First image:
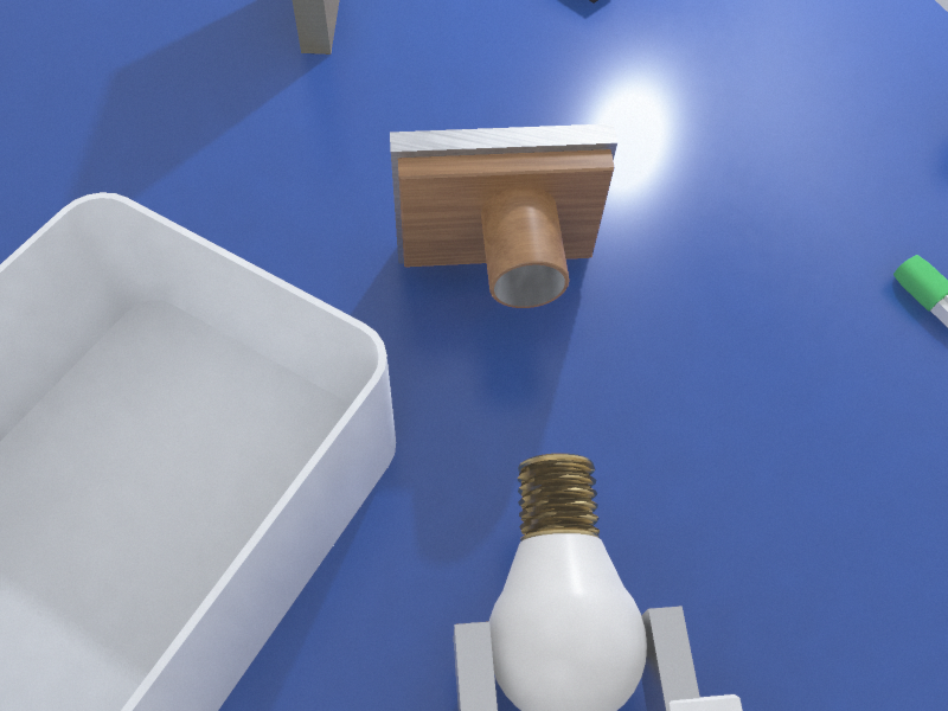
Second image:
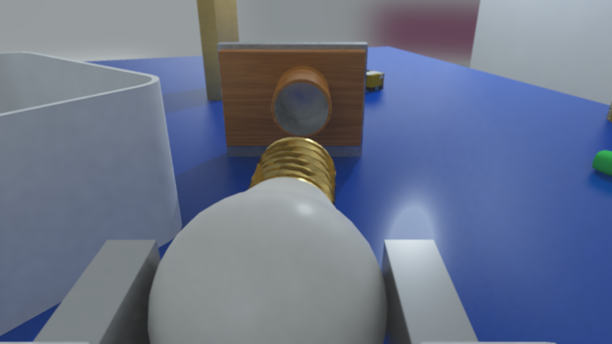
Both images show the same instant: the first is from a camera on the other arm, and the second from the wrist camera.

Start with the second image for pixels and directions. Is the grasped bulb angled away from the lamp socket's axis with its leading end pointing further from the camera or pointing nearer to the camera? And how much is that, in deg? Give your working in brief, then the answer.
If it were straight, the grasped bulb would be seen about 25° from end-on
It's seen about 30° from end-on
Its back end leans 30 - 25 = 5° further from the camera, so its leading end points nearer to the camera
So: 5 deg nearer

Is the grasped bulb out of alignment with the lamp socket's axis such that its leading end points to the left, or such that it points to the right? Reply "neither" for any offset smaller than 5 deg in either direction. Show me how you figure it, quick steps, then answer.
Leading end at (296, 170)
50 mm back along its center line: (274, 283)
If it were straight, that would be at (289, 267)
The difference has a component of 13.5 px to the left
At about 4.59 px/mm, that's 13.5 / 4.59 = 2.9 mm
Its back end leans asin(2.9 / 50) = 3° that way, so its leading end points to the right
So: neither
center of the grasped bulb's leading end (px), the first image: (555, 464)
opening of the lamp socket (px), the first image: (529, 286)
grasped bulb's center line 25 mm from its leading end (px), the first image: (560, 540)
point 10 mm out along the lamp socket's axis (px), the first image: (532, 308)
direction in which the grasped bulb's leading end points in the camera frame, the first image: [-0.02, -0.90, 0.43]
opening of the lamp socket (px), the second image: (301, 109)
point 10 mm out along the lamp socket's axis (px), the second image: (300, 115)
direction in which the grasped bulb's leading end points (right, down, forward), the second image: [0.07, -0.50, 0.86]
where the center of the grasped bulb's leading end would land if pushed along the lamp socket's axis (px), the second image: (301, 109)
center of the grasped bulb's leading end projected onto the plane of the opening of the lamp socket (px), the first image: (529, 286)

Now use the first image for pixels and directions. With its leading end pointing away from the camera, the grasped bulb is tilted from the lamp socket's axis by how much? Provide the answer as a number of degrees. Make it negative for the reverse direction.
-5

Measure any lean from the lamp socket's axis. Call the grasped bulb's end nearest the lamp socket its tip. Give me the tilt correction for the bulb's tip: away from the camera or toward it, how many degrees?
Away from the camera, 5°
